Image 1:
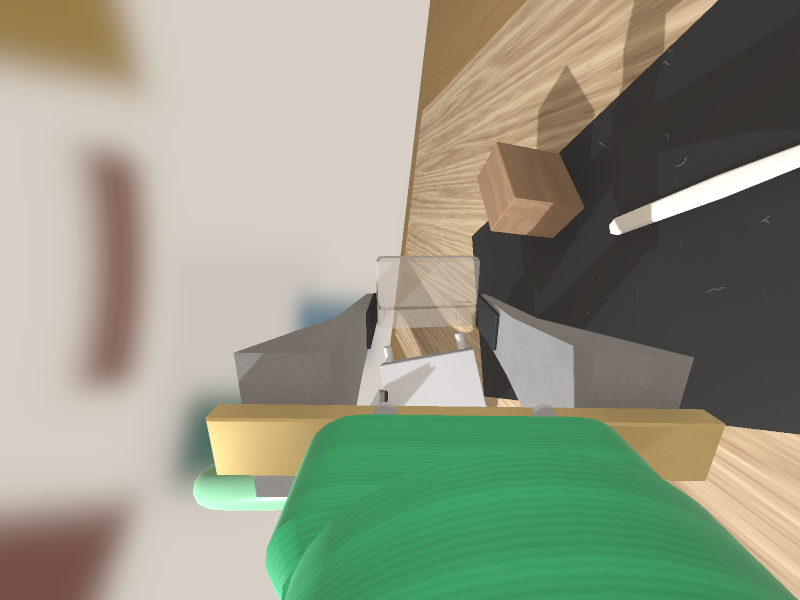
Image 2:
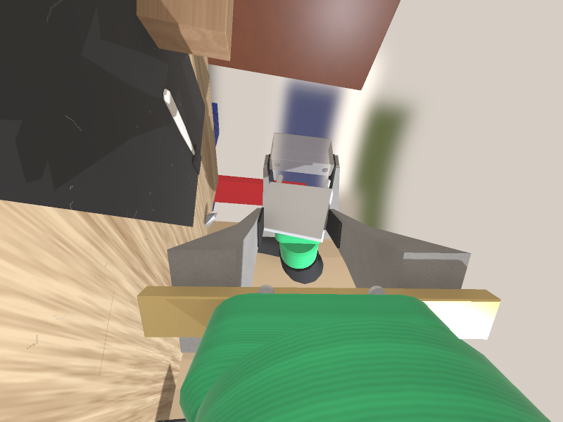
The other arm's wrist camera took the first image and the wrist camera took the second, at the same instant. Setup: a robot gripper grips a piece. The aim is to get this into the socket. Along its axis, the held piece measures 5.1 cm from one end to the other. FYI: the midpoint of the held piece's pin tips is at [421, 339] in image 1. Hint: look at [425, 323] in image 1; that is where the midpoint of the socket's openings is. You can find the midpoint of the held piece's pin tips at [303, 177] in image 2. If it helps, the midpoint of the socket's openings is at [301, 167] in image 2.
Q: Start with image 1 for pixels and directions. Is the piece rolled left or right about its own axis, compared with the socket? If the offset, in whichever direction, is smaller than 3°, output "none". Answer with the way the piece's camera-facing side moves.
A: Left

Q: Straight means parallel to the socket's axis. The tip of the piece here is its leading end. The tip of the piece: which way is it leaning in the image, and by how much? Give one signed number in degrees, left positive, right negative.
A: 13.7°

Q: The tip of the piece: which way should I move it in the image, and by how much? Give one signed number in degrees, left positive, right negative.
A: -13.7°
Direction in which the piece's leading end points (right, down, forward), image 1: [-0.21, -0.98, 0.03]

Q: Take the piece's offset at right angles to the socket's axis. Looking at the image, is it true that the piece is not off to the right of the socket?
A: Yes
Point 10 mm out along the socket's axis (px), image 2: [300, 175]

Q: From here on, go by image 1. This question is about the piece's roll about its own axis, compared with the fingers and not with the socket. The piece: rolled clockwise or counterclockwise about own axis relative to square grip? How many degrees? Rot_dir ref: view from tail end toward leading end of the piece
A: 17.6° counterclockwise
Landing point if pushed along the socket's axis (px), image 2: [303, 170]
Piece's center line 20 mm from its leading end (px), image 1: [429, 374]
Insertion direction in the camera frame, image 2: [0.07, -0.81, 0.58]
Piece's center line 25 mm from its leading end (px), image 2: [296, 204]

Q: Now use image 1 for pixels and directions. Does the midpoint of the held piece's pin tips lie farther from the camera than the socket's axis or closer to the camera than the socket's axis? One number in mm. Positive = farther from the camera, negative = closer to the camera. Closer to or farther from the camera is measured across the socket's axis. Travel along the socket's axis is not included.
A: -4.0

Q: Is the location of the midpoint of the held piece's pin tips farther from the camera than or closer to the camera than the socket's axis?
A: Closer
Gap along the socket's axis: 8.3 mm

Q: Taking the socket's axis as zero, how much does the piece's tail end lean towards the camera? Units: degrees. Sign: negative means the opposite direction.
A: 15.3

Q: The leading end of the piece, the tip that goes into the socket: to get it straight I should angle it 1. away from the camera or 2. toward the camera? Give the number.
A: 2
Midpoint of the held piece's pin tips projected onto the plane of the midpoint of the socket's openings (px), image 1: [422, 325]
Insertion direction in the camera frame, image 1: [0.00, -0.97, -0.25]
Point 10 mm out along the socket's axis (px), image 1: [425, 339]

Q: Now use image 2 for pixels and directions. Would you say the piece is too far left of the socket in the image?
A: No

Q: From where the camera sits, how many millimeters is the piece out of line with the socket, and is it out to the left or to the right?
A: 2.1 mm, to the right
